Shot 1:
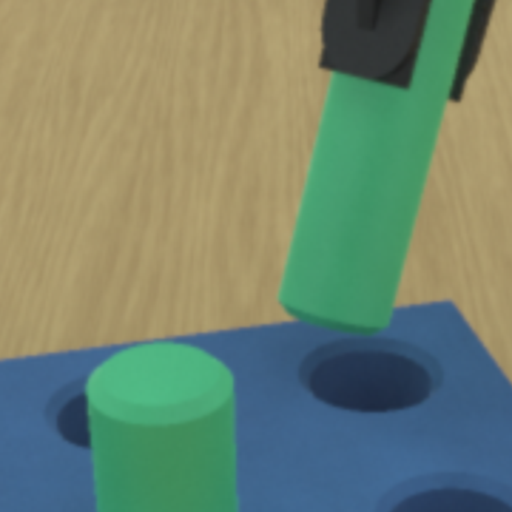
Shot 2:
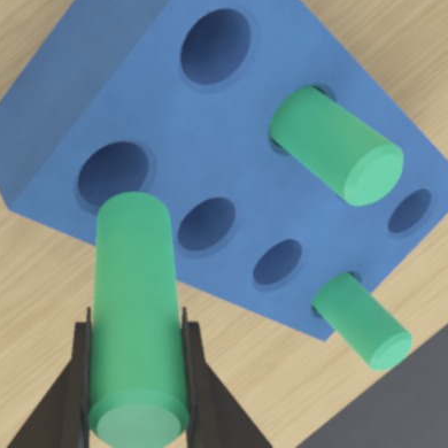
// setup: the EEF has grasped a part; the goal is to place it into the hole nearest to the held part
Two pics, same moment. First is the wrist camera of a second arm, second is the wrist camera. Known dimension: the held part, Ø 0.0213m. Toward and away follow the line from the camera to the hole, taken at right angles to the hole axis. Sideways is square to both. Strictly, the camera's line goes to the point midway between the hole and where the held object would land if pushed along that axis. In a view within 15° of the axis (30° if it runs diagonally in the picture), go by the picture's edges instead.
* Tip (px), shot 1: (330, 321)
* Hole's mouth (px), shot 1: (370, 373)
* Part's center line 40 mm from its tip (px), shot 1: (384, 107)
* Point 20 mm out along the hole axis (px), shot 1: (373, 278)
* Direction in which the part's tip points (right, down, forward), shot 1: [-0.24, 0.94, 0.23]
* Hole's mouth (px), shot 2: (116, 178)
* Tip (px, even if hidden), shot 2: (133, 216)
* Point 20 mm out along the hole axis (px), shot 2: (146, 218)
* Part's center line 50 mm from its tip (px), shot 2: (136, 353)
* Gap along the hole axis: 9.1 mm
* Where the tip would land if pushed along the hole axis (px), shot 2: (120, 199)
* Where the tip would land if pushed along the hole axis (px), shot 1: (329, 363)
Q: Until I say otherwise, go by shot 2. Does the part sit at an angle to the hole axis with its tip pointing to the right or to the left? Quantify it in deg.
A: Right, 21 degrees
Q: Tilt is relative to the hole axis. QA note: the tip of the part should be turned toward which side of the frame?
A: Left
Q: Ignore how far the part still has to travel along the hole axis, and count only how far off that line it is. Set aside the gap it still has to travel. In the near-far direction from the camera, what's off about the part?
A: It's too far from the camera.
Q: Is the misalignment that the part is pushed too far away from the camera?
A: Yes
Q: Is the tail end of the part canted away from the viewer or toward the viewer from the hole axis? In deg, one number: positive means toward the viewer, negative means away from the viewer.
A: 13
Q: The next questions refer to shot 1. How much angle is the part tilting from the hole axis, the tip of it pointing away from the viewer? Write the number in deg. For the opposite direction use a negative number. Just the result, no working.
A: -21
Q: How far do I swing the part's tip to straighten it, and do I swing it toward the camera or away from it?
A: 21°, away from the camera
